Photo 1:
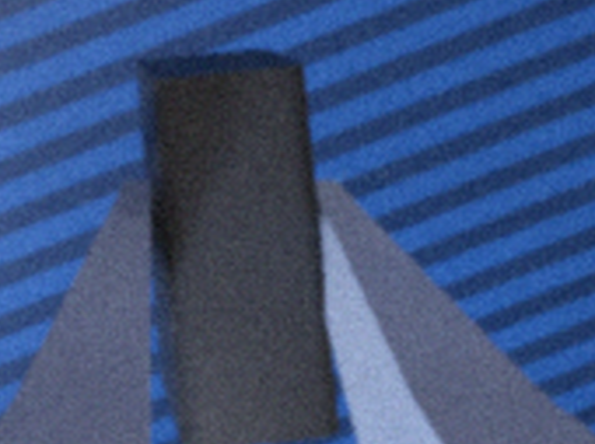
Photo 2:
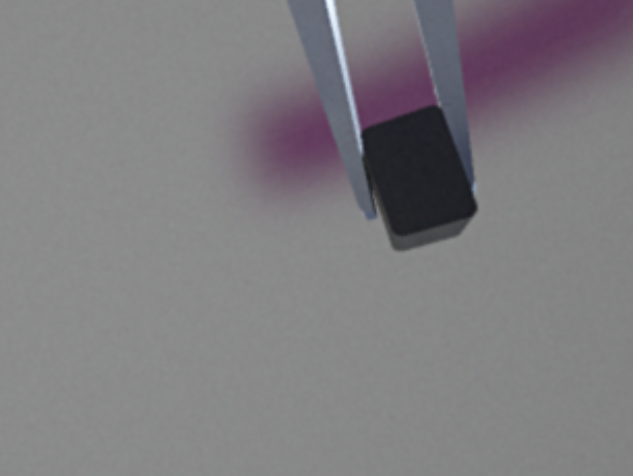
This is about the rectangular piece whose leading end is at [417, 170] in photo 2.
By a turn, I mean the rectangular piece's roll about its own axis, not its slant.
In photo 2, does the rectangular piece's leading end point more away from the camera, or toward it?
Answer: Toward
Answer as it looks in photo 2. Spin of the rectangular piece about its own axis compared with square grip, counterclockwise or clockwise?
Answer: Counterclockwise
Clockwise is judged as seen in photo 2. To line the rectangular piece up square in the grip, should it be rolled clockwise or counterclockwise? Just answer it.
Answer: Clockwise
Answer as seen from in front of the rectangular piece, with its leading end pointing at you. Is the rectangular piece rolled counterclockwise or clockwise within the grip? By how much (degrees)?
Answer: 5° counterclockwise
